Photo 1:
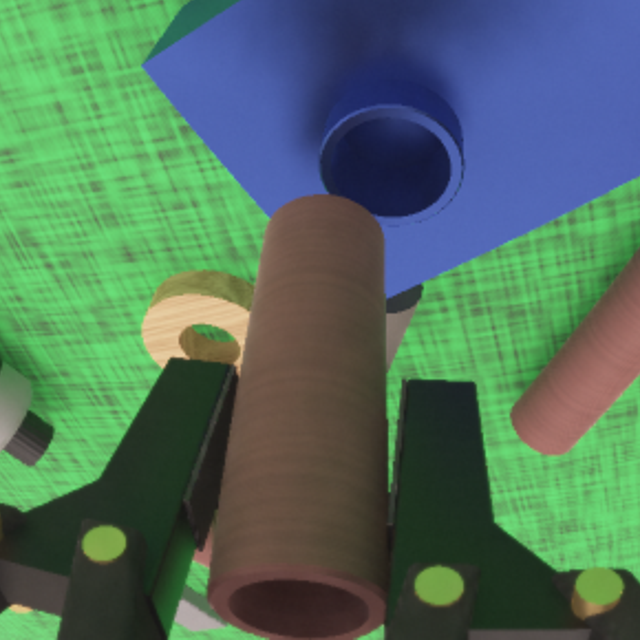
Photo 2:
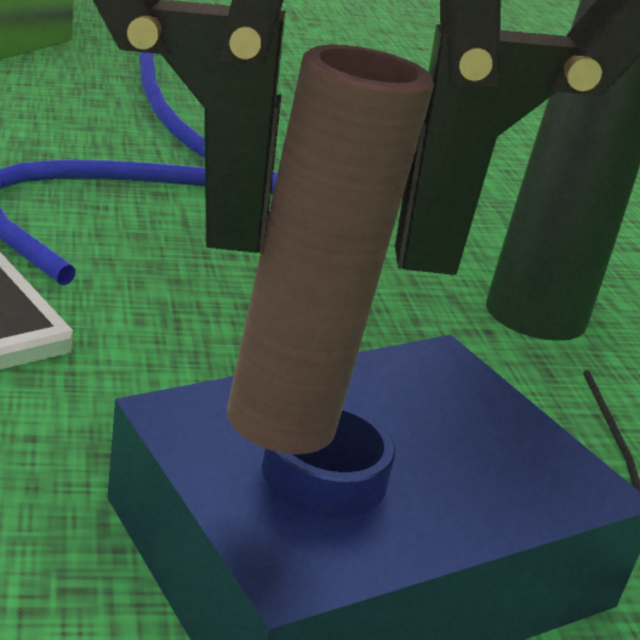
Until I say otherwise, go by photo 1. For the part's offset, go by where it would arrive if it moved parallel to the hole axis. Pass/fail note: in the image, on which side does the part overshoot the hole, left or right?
Left
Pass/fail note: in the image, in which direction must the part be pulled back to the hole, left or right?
Right
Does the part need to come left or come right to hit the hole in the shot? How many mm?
Right, 9.3 mm
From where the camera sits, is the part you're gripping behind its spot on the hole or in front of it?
Behind
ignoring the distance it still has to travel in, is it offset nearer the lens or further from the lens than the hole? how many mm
further from the lens, 10.3 mm
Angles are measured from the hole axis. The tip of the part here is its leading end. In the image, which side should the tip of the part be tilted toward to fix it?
Right
